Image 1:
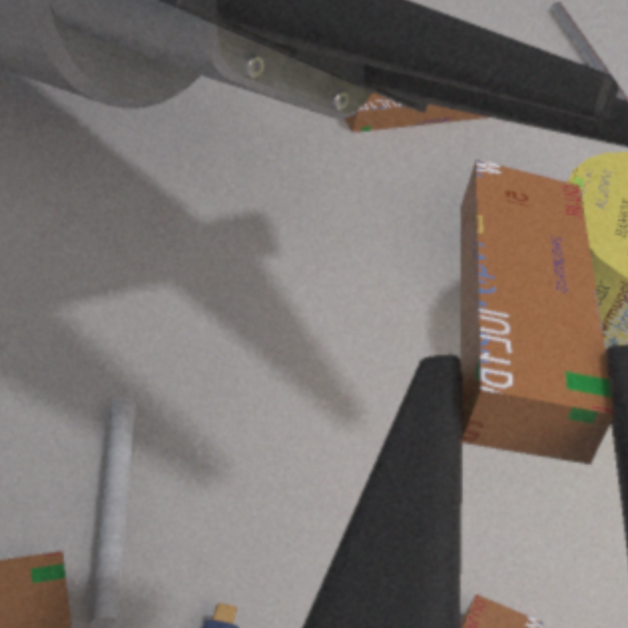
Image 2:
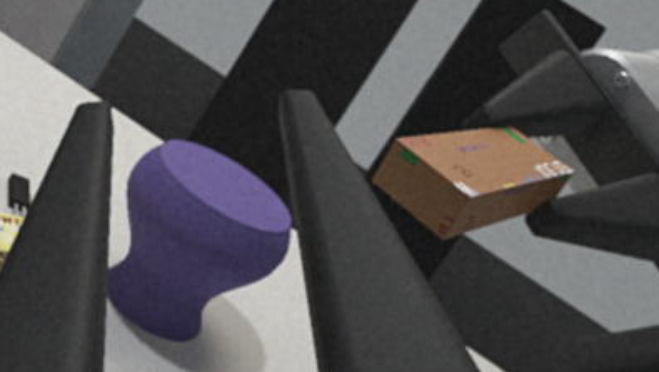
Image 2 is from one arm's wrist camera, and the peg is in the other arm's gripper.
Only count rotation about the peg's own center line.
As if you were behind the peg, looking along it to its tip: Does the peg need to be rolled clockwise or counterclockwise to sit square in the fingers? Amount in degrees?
counterclockwise, 19.8°
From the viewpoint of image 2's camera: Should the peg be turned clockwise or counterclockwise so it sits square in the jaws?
clockwise
